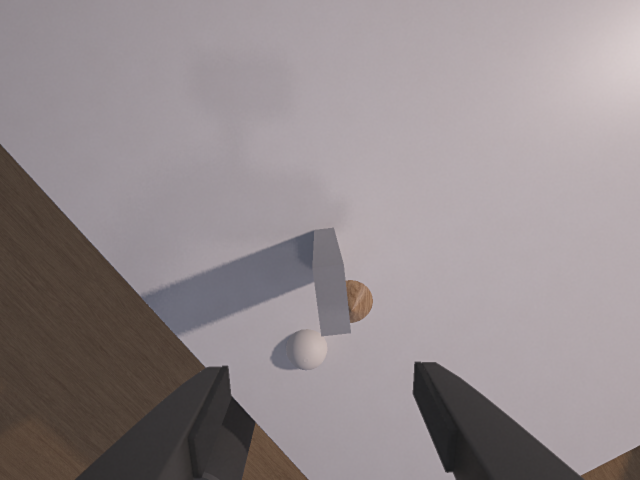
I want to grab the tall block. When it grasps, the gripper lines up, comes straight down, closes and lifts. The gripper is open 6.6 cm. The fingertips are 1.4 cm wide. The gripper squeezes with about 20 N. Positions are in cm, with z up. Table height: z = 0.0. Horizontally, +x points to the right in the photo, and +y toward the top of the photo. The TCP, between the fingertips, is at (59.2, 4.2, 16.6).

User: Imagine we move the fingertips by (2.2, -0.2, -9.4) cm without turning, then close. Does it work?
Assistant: Yes.

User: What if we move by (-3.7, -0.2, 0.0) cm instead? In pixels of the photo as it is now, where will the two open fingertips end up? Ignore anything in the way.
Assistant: (128, 386) and (311, 382)

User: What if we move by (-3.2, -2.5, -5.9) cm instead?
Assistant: (204, 349) and (321, 346)
